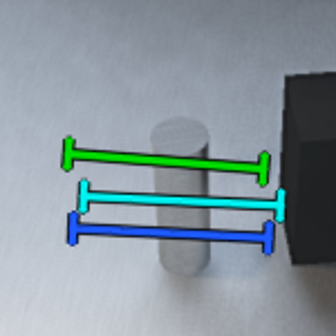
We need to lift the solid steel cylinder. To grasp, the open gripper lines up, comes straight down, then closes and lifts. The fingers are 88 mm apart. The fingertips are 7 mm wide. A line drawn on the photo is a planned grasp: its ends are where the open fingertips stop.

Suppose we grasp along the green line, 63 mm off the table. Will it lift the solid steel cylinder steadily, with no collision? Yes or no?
Yes
